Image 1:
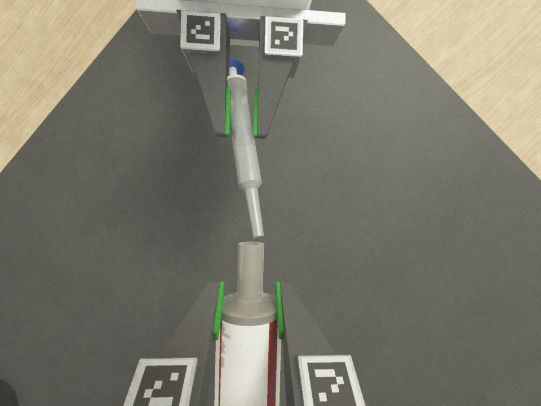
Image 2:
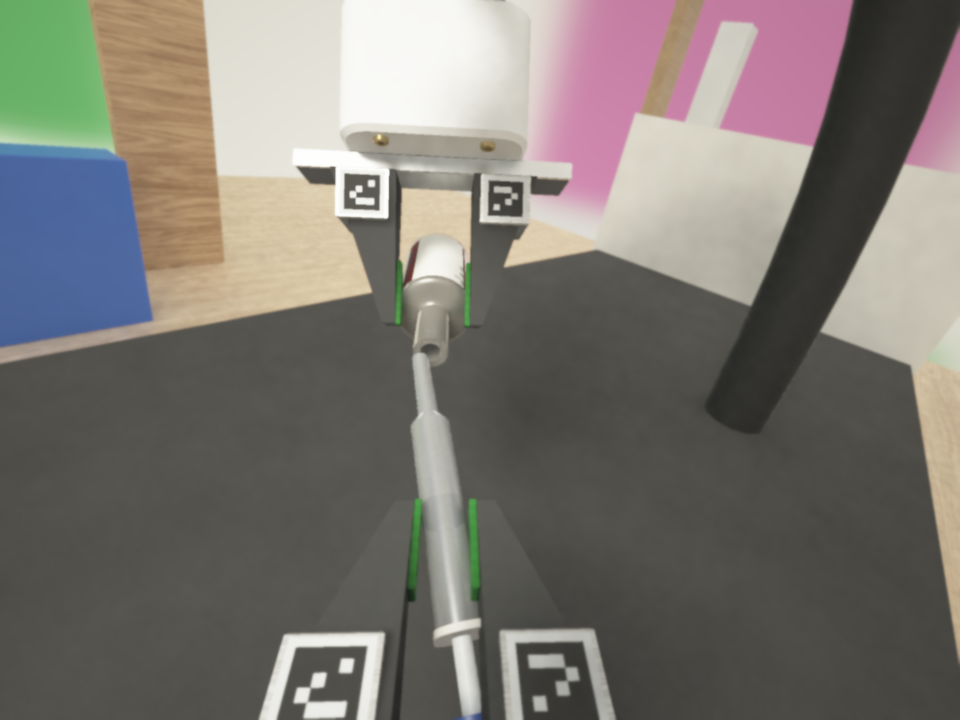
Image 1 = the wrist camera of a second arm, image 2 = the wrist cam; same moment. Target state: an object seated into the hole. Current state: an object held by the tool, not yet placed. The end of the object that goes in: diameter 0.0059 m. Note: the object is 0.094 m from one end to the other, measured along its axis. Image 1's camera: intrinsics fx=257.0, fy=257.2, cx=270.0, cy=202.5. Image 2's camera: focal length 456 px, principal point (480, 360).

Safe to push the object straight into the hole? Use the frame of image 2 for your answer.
No. Swing the object's rear end 11 degrees left and 17 degrees towards the camera, pivoting on its tip. Shift the object 3.2 mm right. Then push it straight in.

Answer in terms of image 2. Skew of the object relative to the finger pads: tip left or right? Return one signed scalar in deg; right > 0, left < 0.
-10

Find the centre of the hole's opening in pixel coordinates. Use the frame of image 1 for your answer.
(251, 243)

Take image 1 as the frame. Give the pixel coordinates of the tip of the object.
(258, 236)

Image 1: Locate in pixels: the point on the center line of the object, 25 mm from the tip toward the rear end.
(250, 184)

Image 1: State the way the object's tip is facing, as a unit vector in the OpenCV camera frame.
[0.17, 0.95, -0.28]

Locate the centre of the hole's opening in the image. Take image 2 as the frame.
(430, 352)

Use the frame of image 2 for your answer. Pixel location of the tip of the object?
(420, 357)

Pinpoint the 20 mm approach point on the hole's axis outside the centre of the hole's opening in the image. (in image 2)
(427, 390)

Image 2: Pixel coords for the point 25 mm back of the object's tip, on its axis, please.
(430, 425)

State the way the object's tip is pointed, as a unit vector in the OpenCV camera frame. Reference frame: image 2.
[-0.19, -0.78, 0.59]

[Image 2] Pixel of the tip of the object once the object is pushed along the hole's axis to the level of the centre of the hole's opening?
(420, 351)

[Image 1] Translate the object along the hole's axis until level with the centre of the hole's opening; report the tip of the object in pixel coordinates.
(258, 243)

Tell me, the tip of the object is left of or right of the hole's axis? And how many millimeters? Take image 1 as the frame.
3.2 mm right

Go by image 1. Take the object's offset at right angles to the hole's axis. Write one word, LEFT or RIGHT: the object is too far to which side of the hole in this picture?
RIGHT
